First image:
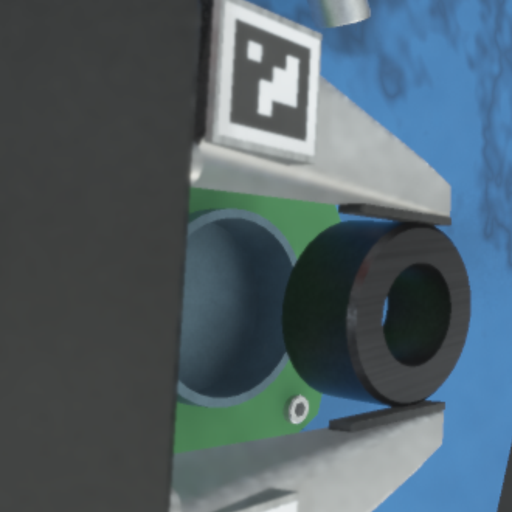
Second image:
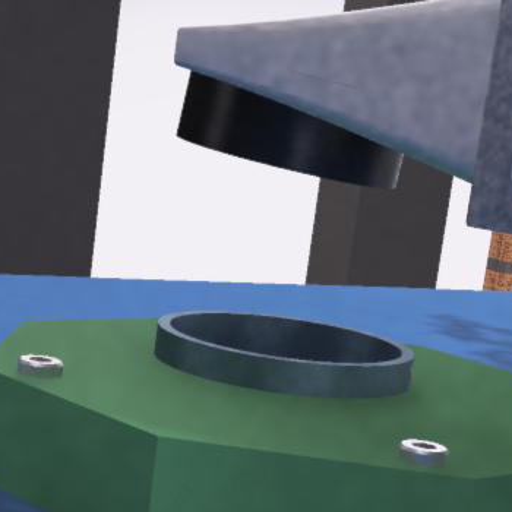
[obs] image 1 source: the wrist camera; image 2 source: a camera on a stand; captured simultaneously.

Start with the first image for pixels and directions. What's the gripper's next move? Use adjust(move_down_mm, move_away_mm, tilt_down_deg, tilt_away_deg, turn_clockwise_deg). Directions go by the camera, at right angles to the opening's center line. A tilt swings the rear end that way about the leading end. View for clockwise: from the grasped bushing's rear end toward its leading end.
adjust(0.6, -4.0, -3, 5, 0)
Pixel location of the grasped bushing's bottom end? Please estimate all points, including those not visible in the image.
(352, 307)
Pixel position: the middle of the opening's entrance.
(234, 306)
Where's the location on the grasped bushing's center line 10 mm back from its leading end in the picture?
(392, 311)
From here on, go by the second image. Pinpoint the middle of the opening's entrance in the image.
(285, 336)
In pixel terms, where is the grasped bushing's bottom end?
(285, 161)
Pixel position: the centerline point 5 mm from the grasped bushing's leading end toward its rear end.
(293, 128)
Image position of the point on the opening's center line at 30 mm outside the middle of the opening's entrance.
(312, 142)
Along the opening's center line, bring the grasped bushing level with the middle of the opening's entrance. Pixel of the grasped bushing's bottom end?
(262, 331)
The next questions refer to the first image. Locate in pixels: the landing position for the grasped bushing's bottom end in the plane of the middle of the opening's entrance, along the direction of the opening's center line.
(249, 304)
